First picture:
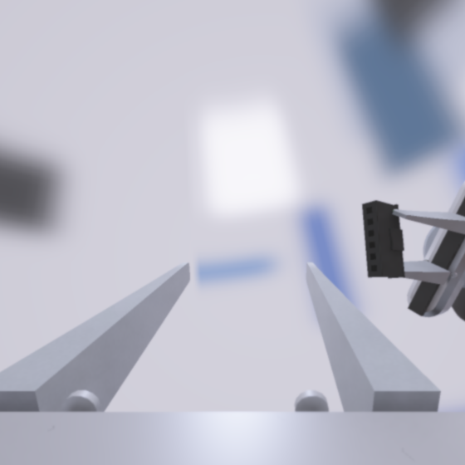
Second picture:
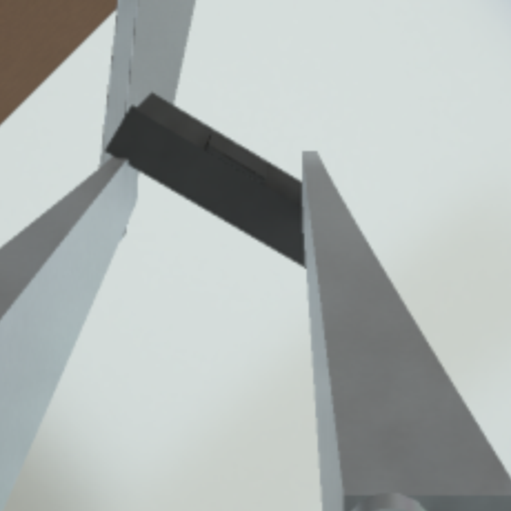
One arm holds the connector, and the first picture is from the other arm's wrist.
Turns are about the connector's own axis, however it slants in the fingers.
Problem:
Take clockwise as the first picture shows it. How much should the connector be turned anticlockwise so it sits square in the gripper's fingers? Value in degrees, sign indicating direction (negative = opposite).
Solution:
-32

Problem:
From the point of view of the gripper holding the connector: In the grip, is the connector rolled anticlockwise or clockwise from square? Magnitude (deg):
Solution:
32° clockwise

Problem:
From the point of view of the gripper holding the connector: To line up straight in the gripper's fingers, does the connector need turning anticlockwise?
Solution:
yes

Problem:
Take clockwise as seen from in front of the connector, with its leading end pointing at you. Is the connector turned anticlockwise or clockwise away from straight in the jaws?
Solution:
anticlockwise
